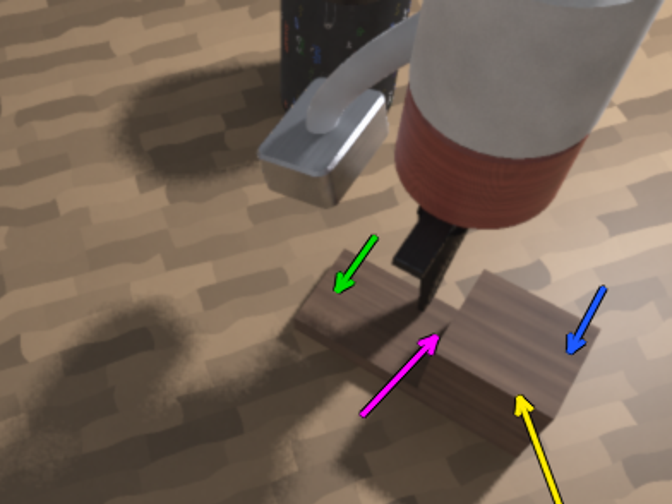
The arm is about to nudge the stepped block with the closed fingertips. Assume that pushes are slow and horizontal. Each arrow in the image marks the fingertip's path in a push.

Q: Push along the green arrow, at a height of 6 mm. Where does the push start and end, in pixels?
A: From (374, 237) to (337, 289)

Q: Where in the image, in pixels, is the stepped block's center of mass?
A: (472, 355)

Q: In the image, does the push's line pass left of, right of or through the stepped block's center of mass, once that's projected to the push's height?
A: Left of it

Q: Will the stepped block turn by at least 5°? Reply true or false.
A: true
